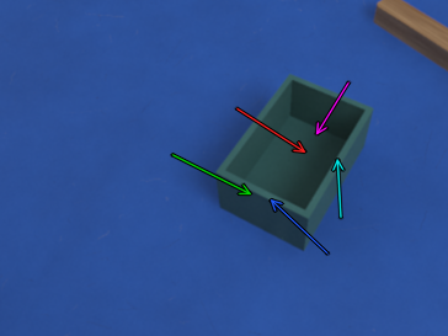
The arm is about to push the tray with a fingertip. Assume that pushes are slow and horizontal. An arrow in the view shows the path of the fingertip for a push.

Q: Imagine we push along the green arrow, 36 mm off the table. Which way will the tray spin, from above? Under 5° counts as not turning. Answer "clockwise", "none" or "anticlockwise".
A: anticlockwise
